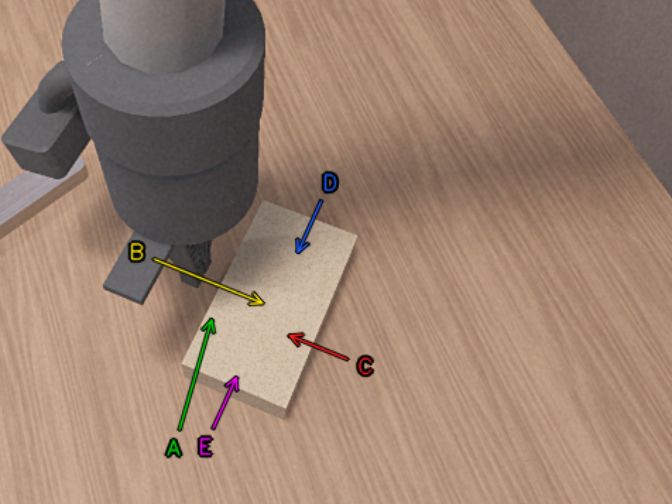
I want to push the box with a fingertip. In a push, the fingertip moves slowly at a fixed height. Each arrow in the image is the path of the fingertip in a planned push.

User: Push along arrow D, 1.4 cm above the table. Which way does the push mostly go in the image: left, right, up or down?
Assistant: down

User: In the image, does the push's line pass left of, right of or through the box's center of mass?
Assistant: Through it

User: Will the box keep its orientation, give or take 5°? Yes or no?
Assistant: Yes
